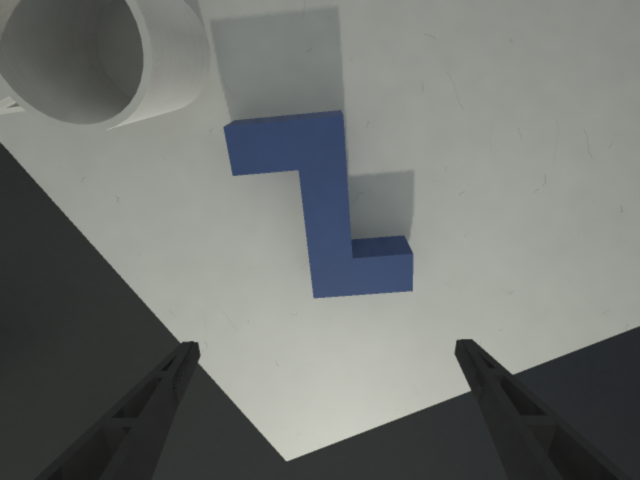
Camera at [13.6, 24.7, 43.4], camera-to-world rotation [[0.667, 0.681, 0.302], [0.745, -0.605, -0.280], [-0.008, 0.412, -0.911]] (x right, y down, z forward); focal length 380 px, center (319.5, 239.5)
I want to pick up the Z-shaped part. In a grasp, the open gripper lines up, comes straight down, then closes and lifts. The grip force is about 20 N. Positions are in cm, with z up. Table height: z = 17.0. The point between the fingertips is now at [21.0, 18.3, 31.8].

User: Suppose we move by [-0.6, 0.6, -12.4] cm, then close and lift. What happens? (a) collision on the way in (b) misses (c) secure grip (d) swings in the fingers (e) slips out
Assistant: c

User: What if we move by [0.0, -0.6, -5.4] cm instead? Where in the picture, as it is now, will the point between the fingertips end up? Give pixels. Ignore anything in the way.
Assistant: [316, 284]

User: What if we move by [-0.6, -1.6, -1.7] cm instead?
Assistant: [289, 331]
